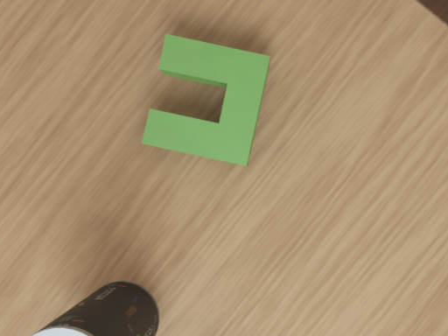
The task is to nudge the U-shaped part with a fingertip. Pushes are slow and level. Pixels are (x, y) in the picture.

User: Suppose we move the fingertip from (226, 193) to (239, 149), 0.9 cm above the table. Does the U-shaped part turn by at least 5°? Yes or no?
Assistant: Yes
